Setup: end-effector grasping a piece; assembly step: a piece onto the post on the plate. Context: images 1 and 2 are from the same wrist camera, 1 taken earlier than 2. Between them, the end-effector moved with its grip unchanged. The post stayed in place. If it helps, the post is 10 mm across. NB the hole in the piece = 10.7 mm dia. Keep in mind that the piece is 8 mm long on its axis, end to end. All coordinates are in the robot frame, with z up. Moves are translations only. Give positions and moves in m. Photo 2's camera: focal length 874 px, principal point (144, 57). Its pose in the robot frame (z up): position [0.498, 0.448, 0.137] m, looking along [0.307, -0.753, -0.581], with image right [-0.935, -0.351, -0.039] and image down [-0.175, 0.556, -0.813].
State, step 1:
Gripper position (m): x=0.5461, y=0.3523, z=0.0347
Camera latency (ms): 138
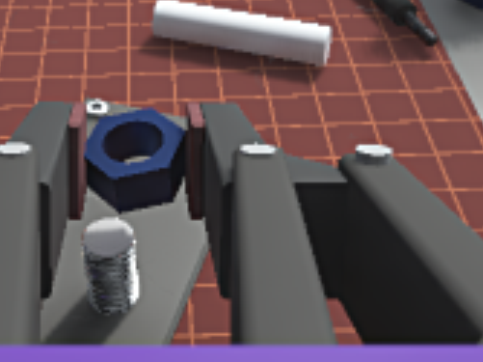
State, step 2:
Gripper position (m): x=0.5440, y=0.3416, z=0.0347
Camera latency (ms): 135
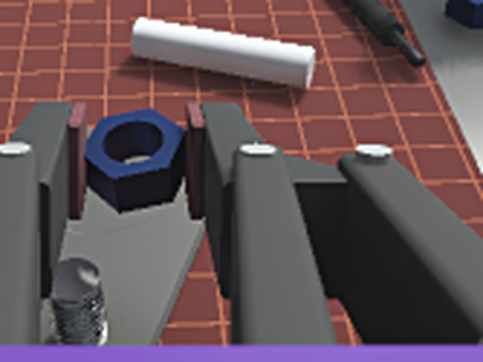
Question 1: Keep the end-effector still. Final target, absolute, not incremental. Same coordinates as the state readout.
x=0.5440, y=0.3416, z=0.0347
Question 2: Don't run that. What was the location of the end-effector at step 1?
x=0.5461, y=0.3523, z=0.0347
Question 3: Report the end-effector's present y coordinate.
0.3416
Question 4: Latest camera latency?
135 ms
